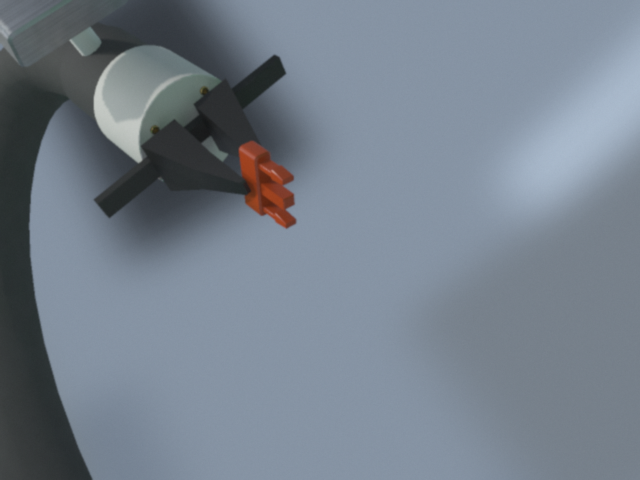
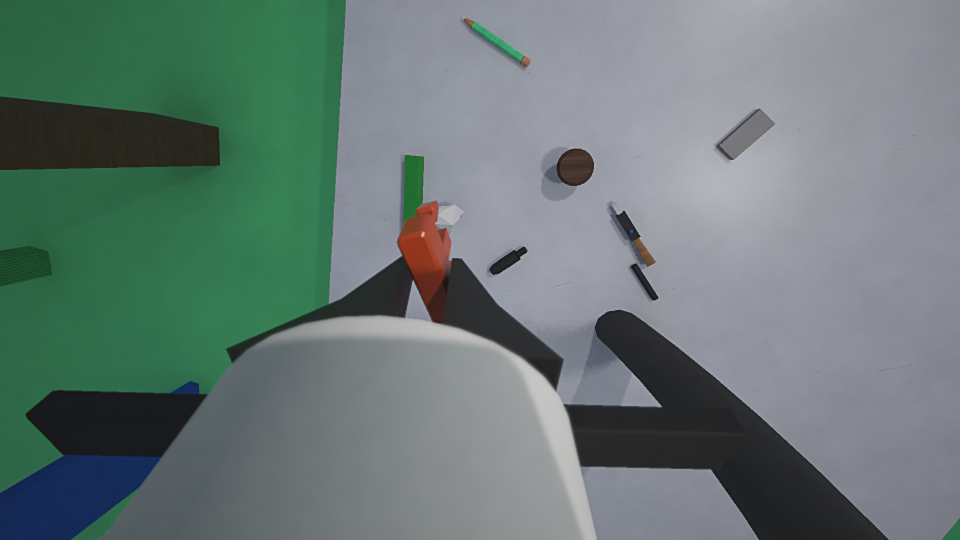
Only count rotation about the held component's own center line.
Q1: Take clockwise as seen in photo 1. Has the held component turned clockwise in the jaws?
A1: Yes
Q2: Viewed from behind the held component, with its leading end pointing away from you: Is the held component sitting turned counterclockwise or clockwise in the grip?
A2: Counterclockwise
